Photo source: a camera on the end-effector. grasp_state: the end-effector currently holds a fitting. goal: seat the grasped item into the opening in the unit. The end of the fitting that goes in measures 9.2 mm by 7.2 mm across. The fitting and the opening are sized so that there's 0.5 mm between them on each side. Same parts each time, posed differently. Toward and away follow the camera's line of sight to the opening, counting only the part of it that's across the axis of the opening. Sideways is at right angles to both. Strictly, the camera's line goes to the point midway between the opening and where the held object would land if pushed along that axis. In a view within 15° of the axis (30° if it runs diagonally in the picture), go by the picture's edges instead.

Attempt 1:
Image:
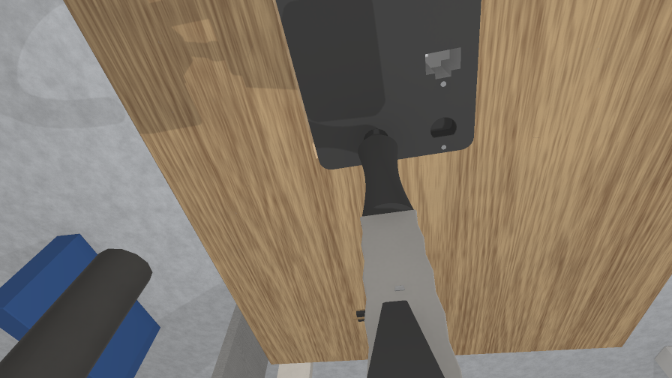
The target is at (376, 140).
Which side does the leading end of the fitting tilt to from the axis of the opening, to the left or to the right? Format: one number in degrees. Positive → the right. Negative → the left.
0
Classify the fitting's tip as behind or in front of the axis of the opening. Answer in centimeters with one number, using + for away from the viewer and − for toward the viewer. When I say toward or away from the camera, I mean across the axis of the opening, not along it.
0.00
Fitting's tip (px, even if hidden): (376, 143)

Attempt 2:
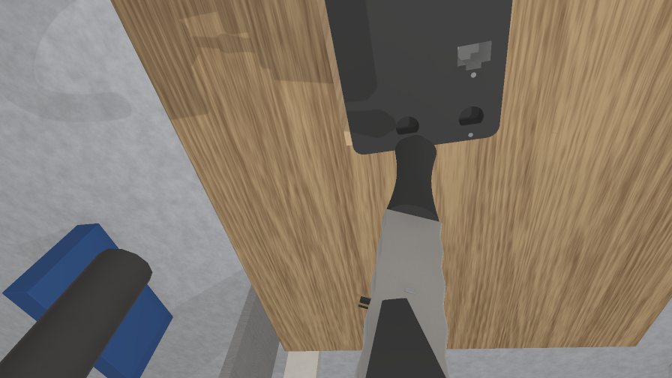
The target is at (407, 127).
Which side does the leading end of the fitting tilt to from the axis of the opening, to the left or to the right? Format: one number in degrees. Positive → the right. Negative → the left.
9
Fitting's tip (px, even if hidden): (415, 144)

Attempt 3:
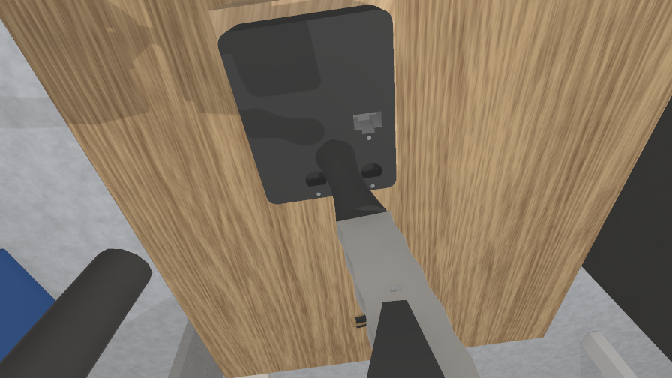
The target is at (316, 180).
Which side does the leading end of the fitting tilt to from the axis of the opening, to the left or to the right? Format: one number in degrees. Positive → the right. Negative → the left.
-7
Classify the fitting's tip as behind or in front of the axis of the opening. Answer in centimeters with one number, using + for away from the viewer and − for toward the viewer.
-2.35
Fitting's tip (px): (332, 149)

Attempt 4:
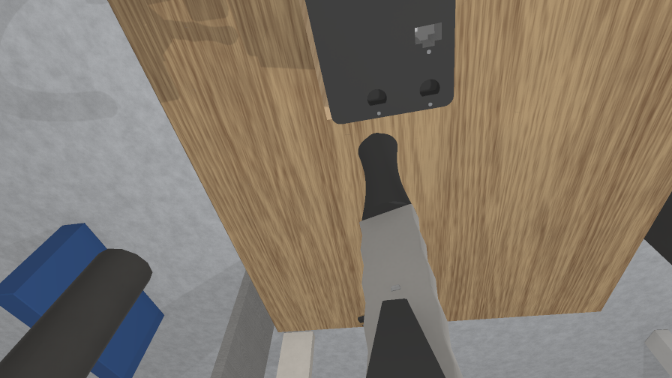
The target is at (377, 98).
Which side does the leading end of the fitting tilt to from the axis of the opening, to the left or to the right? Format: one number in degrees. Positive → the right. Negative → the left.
0
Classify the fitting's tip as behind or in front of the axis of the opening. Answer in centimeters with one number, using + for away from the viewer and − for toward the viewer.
0.02
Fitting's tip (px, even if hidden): (376, 142)

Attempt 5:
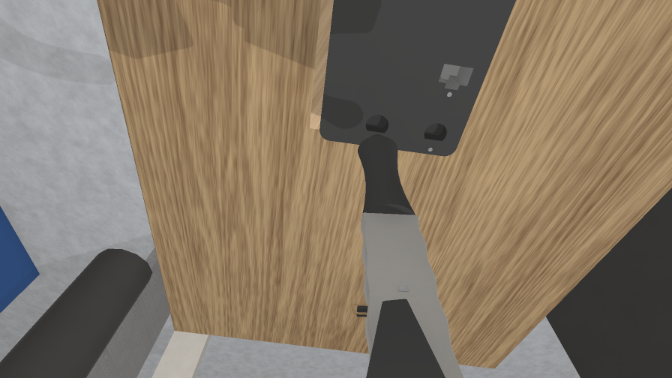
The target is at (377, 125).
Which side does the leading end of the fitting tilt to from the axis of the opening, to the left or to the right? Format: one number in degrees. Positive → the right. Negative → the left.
0
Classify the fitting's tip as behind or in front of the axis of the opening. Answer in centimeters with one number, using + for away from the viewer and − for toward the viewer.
0.01
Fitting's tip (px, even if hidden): (376, 144)

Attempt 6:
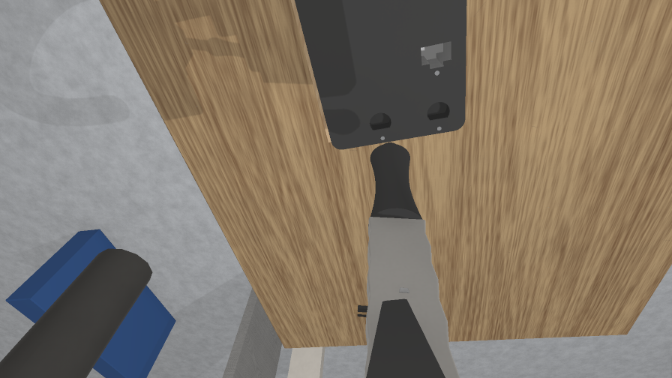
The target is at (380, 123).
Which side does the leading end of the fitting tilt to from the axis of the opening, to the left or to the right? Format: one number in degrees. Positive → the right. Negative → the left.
2
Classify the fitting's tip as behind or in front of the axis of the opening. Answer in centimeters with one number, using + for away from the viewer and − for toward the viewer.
0.15
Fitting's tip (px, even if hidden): (389, 152)

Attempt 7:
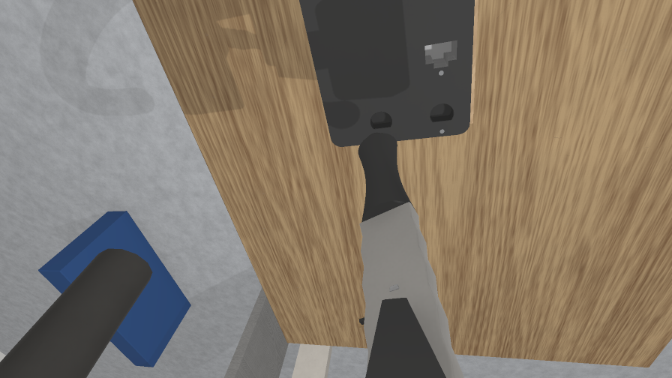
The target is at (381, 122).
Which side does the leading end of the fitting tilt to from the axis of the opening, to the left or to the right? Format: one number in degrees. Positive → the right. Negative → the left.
-7
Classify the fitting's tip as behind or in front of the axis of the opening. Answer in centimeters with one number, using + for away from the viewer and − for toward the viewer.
-0.12
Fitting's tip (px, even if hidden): (376, 142)
